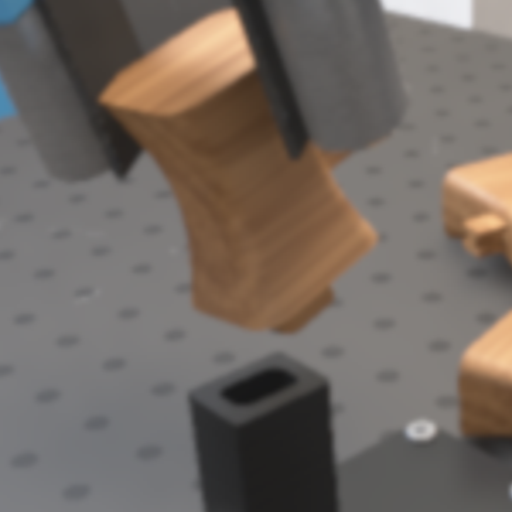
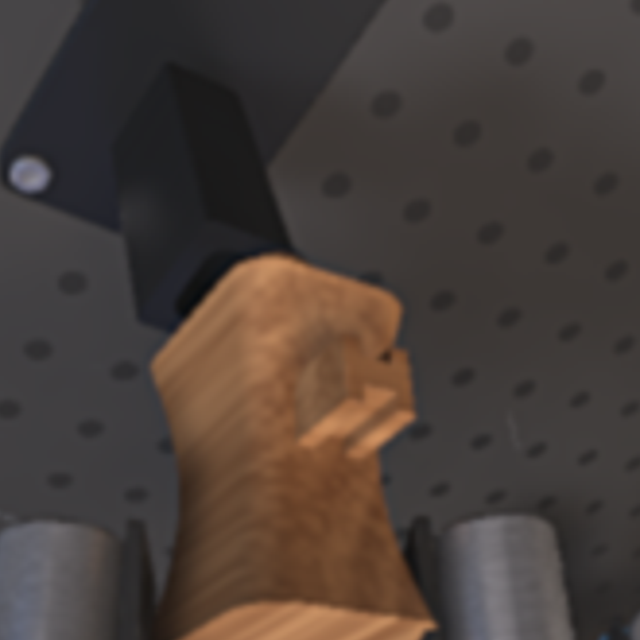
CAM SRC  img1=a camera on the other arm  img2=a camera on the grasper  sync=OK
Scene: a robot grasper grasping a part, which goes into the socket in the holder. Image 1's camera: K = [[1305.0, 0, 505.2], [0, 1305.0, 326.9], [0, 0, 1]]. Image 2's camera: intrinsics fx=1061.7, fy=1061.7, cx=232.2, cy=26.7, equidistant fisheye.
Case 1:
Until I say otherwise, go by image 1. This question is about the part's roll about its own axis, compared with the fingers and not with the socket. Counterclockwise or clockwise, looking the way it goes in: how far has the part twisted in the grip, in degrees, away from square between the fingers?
clockwise, 28 degrees
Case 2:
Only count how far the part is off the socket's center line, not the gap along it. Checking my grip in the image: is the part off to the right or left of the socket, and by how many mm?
Right, 7.6 mm
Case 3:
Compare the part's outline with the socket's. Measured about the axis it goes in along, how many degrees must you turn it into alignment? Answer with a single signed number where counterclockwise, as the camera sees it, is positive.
-5 degrees
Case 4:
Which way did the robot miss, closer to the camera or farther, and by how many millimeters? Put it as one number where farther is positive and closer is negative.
+5.5 mm
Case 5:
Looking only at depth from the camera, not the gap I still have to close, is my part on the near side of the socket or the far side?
It's on the far side.
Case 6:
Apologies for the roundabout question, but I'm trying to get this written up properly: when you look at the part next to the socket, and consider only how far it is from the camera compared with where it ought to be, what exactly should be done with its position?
Move it closer to the camera
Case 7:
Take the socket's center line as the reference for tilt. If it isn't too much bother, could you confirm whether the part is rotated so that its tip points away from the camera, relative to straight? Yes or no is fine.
Yes
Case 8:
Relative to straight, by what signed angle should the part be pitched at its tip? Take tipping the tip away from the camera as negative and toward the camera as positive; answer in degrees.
+7°
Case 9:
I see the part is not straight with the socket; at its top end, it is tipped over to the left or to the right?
It is tipped to the left.
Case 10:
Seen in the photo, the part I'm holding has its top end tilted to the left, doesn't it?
Yes
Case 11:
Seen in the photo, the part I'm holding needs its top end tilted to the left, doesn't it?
No
